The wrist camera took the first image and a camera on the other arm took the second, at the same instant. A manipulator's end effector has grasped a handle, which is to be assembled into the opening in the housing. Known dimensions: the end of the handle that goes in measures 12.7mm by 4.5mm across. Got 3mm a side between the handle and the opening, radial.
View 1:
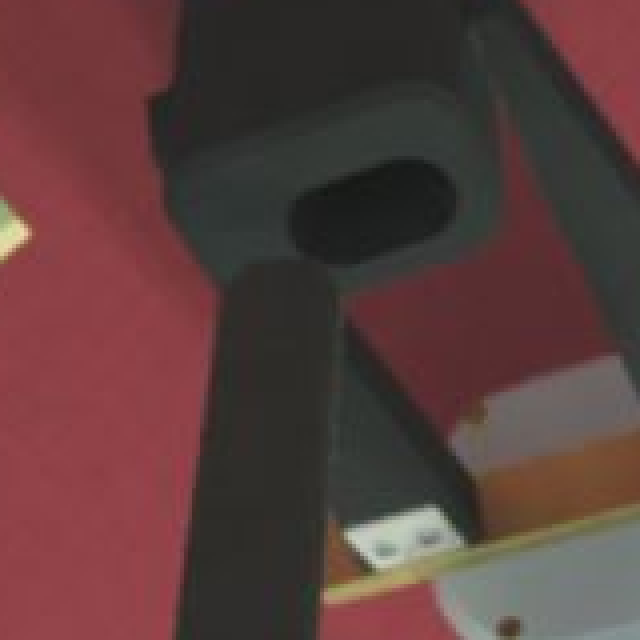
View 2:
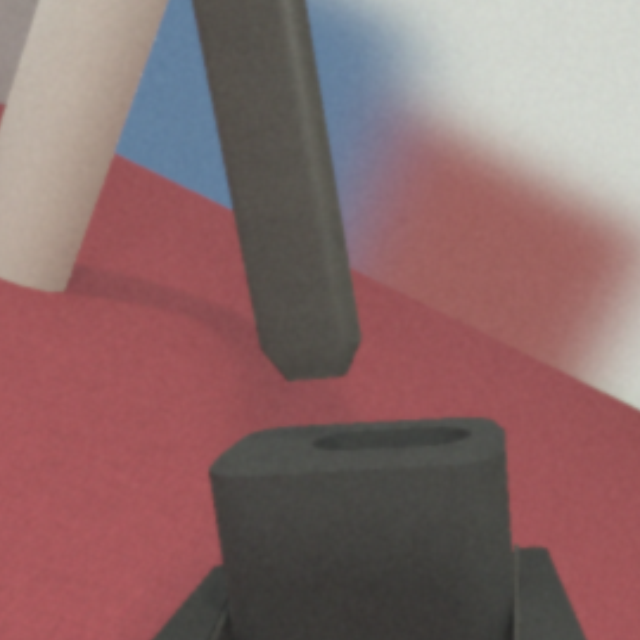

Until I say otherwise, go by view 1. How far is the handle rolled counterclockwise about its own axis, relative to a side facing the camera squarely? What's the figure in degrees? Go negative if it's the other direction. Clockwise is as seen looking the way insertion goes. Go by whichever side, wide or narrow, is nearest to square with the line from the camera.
15
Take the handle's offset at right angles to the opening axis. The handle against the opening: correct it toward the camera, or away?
toward the camera
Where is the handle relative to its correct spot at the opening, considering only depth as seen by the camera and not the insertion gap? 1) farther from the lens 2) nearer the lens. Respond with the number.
1
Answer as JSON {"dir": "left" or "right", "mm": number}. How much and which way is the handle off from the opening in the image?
{"dir": "left", "mm": 8.8}
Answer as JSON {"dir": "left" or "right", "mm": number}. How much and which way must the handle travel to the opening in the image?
{"dir": "right", "mm": 8.8}
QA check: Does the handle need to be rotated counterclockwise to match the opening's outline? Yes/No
Yes
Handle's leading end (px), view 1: (284, 269)
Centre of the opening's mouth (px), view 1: (371, 214)
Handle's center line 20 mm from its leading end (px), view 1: (269, 417)
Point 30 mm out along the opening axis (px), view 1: (375, 426)
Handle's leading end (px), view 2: (316, 377)
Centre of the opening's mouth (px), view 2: (392, 438)
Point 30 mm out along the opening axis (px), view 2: (367, 171)
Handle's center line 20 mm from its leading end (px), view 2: (285, 202)
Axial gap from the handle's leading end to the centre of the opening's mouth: 0.0073 m
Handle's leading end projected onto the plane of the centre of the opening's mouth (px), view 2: (323, 437)
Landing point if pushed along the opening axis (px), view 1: (286, 221)
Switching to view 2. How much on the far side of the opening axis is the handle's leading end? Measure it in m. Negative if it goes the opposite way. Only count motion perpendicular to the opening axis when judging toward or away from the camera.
0.0041
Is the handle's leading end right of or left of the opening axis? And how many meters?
0.0080 m left
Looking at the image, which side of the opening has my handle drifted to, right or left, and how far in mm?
Left, 8.0 mm
